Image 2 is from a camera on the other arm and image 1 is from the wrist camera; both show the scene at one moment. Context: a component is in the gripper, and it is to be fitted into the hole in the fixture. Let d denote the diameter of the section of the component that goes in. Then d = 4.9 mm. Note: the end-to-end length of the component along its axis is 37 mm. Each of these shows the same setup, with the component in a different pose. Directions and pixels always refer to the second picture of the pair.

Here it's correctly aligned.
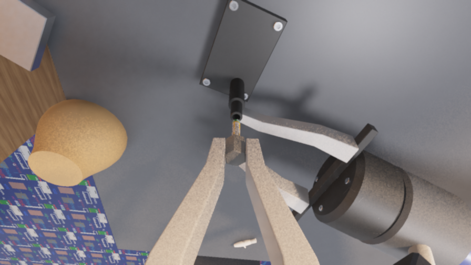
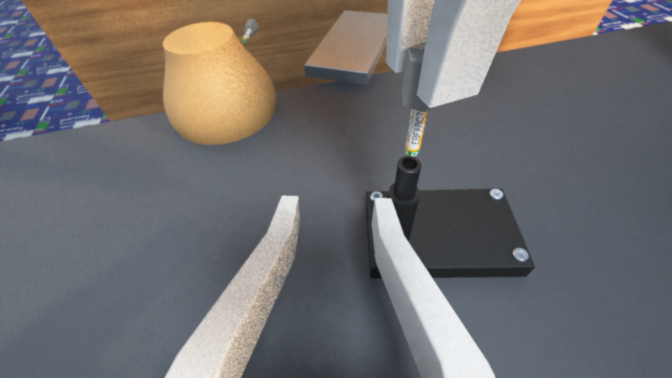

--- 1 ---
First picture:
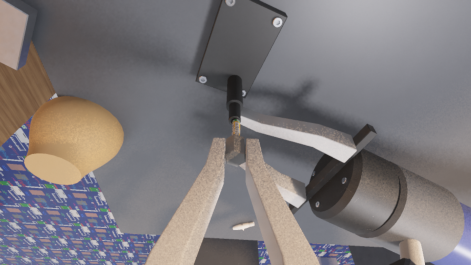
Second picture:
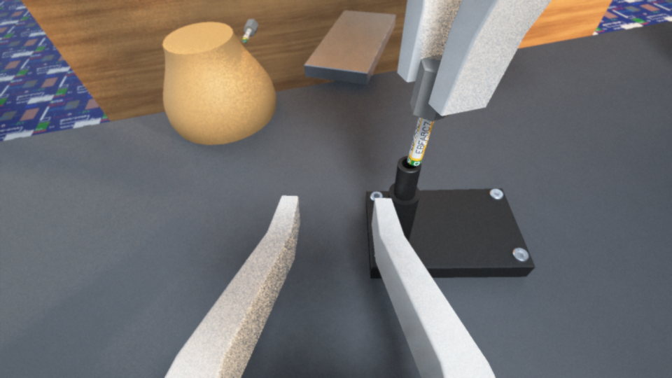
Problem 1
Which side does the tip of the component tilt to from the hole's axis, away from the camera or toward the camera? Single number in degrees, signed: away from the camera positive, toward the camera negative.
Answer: -5
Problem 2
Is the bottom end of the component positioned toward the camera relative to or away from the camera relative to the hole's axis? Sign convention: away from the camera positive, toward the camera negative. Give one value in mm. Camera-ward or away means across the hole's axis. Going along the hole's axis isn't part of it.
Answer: 0
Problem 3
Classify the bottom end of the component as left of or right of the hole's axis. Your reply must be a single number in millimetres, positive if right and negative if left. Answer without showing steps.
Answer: 1
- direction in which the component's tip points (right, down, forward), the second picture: [-0.04, 0.68, 0.73]
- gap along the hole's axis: 1 mm

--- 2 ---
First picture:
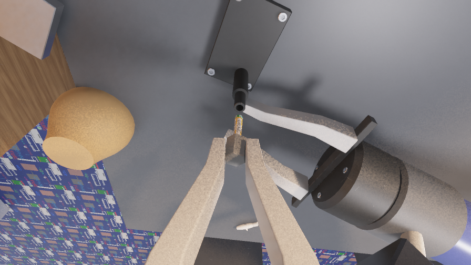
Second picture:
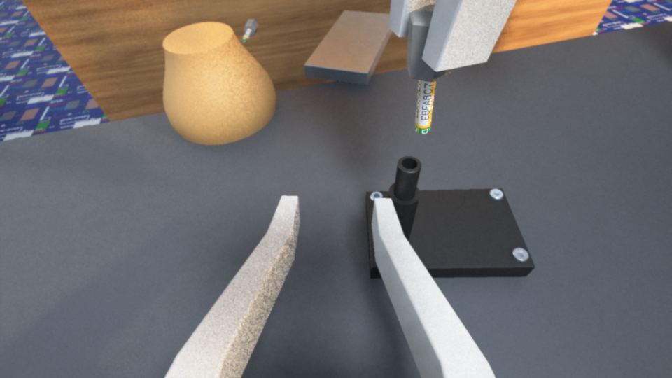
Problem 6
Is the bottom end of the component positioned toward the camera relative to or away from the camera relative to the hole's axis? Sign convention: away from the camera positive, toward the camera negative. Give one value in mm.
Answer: 2
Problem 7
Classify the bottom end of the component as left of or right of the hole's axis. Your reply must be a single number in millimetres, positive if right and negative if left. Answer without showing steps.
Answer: 2
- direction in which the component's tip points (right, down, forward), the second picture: [0.13, 0.63, 0.76]
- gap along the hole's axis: 15 mm
